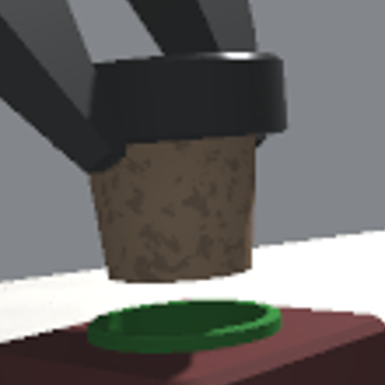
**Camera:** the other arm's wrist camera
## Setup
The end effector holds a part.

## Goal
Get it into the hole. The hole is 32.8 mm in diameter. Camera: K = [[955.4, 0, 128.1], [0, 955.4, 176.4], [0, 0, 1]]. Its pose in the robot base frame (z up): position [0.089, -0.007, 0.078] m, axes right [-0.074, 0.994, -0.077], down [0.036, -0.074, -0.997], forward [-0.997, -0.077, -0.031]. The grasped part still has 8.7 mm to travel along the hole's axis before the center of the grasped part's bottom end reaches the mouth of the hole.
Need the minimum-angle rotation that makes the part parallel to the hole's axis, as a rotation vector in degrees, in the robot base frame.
[0, 0, 0]

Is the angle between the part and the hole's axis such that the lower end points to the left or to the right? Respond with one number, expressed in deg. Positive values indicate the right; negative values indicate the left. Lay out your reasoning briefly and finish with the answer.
Lower end at (179, 272)
30 mm back along its center line: (167, 115)
If it were straight, that would be at (167, 115)
The difference has a component of 0.0 px to the left
At about 5.26 px/mm, that's 0.0 / 5.26 = 0.0 mm
Its rear end leans asin(0.0 / 30) = 0° that way
Answer: 0

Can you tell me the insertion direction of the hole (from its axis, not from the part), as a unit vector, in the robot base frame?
[0.00, 0.00, -1.00]

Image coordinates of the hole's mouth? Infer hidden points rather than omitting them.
(183, 316)

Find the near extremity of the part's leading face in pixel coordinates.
(180, 282)

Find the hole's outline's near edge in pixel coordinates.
(184, 332)

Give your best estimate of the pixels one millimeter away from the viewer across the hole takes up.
0.9

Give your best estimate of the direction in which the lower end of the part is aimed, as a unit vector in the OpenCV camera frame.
[0.08, 1.00, 0.03]

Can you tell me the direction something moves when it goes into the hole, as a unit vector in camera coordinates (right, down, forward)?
[0.08, 1.00, 0.03]

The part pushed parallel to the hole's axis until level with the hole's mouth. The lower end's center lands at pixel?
(183, 317)

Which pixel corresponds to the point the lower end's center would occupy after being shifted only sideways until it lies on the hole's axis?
(179, 271)

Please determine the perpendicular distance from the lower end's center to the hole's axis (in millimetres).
1.4 mm
